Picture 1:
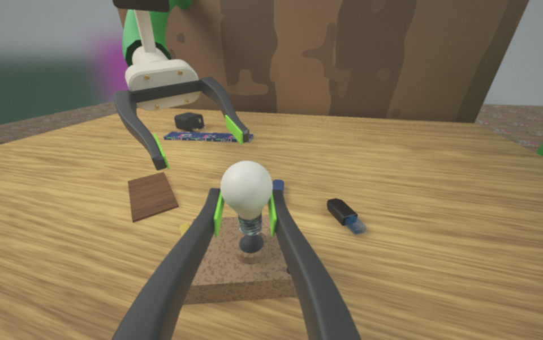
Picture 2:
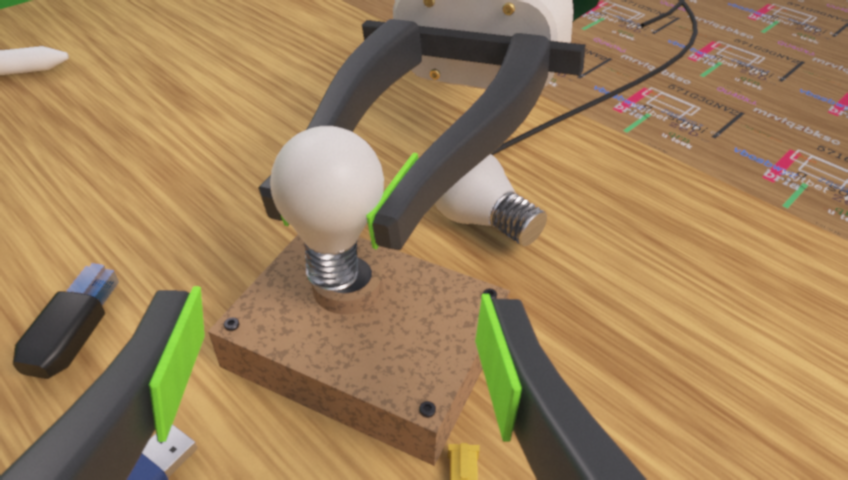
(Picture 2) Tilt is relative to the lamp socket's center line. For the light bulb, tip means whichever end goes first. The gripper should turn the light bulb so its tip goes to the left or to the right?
So the tip goes to the right.
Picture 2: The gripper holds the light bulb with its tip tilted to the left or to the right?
The tip is tilted to the left.
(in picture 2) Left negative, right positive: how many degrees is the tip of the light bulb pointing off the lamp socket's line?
-2°
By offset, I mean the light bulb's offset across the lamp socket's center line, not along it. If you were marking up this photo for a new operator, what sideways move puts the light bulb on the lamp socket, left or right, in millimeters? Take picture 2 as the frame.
Right, 4.6 mm
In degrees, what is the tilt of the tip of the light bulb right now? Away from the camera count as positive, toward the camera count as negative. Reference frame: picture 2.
-2°
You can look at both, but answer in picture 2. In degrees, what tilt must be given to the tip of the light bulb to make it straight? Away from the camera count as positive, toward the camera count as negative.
+2°
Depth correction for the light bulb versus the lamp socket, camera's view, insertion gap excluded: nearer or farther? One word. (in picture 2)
farther
